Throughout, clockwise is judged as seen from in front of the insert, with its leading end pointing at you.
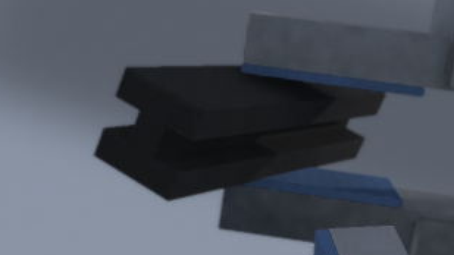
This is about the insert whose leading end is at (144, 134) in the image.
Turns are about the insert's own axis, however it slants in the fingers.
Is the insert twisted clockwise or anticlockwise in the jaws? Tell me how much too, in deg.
16° clockwise
